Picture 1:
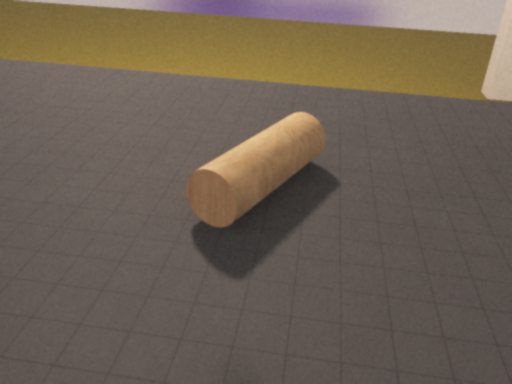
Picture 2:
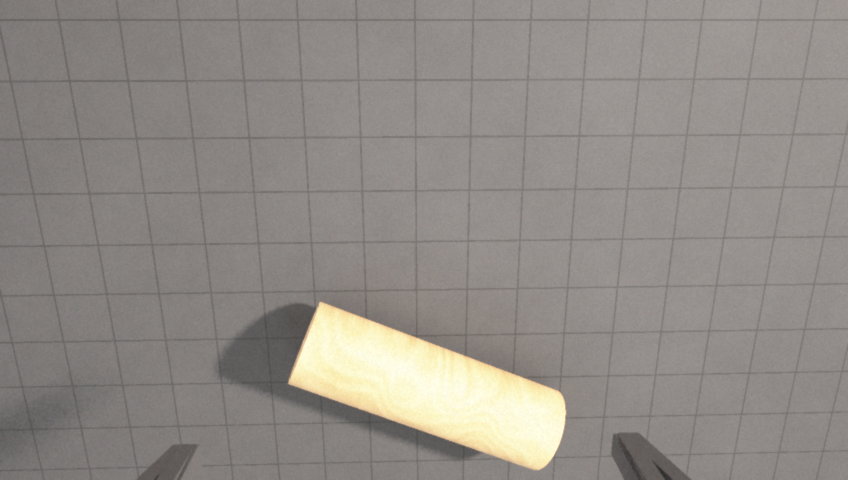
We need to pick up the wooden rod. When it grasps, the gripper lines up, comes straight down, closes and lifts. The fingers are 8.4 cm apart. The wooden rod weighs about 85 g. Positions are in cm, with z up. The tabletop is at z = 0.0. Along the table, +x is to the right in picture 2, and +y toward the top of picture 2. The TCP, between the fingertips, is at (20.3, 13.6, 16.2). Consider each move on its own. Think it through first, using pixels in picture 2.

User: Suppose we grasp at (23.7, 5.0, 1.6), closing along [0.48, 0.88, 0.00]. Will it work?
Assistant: Open fingertips: (435, 472) and (522, 336)
Their height above the table: 1.6 cm
Way in: clear.
The fingers overlap it by 2.3 cm from their tips.
Width at the pads: 3.8 cm
Once gripped, the pads press on it head-on.
Weight: about 85 g
Center of mass: (428, 387), 2.7 cm horizontally from the middle of where it's gripped
The pads can hold that.
Answer: Yes

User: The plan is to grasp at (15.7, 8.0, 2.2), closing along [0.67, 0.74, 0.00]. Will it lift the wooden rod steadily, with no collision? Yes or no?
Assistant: Open fingertips: (248, 421) and (365, 295)
Their height above the table: 2.2 cm
Way in: clear.
The fingers overlap it by 1.6 cm from their tips.
They meet a corner or a slope.
That's too steep for friction to hold.
Answer: No

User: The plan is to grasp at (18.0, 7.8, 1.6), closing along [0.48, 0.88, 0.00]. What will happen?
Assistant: Open fingertips: (317, 426) and (399, 281)
Their height above the table: 1.6 cm
Way in: clear.
The fingers overlap it by 2.2 cm from their tips.
Width at the pads: 3.8 cm
Once gripped, the pads press on it about 5° from head-on.
Weight: about 85 g
Center of mass: (428, 387), 3.6 cm horizontally from the middle of where it's gripped
The pads can hold that.
Answer: It's held firmly, and lifts cleanly.

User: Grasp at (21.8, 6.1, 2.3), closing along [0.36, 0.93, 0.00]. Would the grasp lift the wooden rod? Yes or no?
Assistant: Open fingertips: (406, 467) and (474, 317)
Their height above the table: 2.3 cm
Way in: clear.
The fingers overlap it by 1.5 cm from their tips.
Width at the pads: 3.7 cm
Once gripped, the pads press on it about 15° from head-on.
Weight: about 85 g
Center of mass: (428, 387), 0.5 cm horizontally from the middle of where it's gripped
The pads can hold that.
Answer: Yes

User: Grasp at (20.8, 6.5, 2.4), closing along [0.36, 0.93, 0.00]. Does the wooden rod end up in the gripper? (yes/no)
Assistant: Open fingertips: (385, 461) and (452, 310)
Their height above the table: 2.4 cm
Way in: clear.
The fingers overlap it by 1.5 cm from their tips.
Width at the pads: 3.6 cm
Once gripped, the pads press on it about 15° from head-on.
Weight: about 85 g
Center of mass: (428, 387), 0.5 cm horizontally from the middle of where it's gripped
The pads can hold that.
Answer: yes

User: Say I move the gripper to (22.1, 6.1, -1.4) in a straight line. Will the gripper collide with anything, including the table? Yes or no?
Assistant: Path of the gripper's tip: (408, 448) to (441, 356)
Height above the table: 16.2 cm to -1.4 cm
After 13.6 cm, a finger hits the wooden rod at (336, 376).
Answer: Yes
